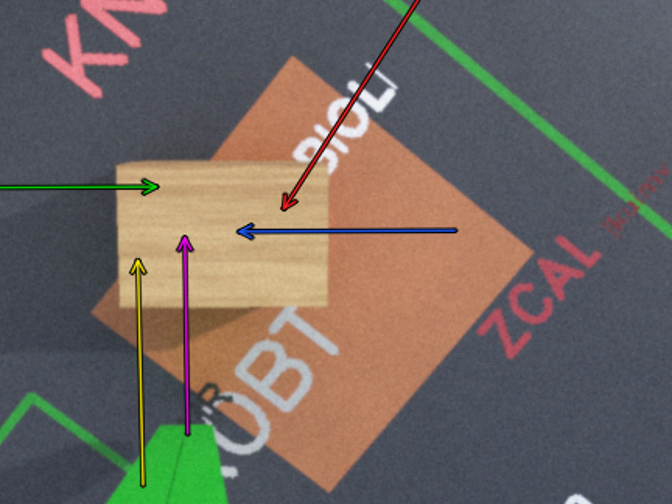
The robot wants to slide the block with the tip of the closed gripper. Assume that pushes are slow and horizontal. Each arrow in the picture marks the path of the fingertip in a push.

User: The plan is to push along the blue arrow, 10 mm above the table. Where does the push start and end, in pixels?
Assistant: From (455, 230) to (239, 231)

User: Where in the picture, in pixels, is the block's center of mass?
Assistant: (224, 229)

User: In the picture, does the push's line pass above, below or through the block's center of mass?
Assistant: Through it

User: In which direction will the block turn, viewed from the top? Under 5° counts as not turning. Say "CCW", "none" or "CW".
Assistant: none
